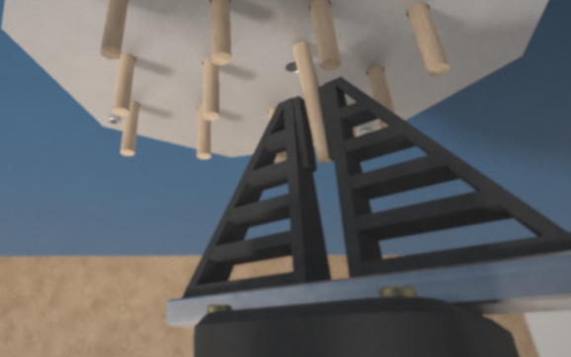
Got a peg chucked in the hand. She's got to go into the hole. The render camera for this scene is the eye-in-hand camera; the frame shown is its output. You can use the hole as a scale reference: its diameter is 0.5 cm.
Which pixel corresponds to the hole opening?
[293, 67]
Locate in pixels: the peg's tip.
[301, 47]
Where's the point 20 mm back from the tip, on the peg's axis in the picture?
[315, 106]
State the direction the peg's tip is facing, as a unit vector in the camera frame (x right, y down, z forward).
[-0.05, -0.86, 0.52]
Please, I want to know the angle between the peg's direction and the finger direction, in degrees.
4
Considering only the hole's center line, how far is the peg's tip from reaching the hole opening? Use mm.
0.3 mm
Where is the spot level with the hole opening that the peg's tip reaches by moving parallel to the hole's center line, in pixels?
[301, 46]
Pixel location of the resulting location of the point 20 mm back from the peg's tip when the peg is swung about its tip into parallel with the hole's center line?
[309, 106]
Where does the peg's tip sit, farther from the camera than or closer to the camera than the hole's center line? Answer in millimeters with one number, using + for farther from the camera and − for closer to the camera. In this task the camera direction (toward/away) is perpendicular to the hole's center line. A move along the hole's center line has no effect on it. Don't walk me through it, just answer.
-9.2
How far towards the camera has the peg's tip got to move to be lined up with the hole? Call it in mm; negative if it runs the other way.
-9.2
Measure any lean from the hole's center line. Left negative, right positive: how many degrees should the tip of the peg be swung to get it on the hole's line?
4°
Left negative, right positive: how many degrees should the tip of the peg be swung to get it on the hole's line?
4°
